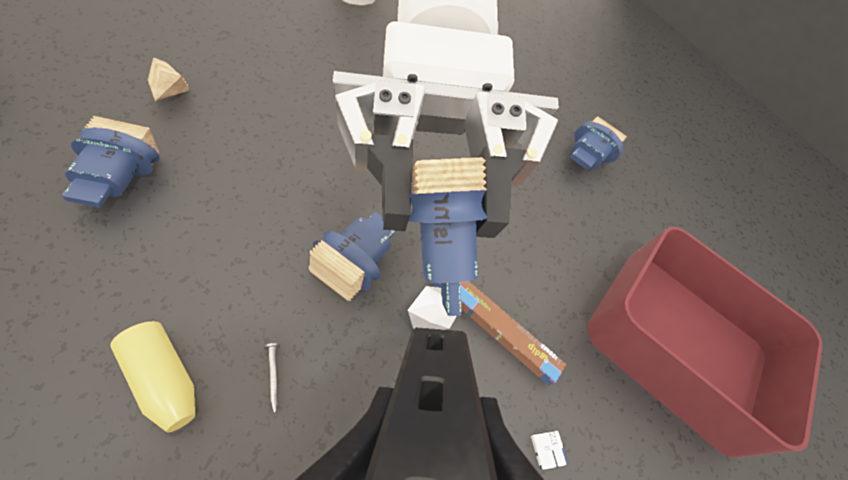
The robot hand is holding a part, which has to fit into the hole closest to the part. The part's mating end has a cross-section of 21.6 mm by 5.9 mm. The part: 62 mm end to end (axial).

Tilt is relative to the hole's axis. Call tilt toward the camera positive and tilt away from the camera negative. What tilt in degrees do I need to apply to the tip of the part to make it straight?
+5°
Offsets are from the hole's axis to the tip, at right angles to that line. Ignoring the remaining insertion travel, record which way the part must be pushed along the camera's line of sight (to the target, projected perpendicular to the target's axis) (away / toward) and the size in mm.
Toward, 5.5 mm
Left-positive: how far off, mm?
-5.6 mm
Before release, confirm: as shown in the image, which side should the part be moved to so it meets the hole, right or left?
Left
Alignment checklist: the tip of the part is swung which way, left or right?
right
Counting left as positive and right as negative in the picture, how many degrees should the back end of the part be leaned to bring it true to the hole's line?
-7°
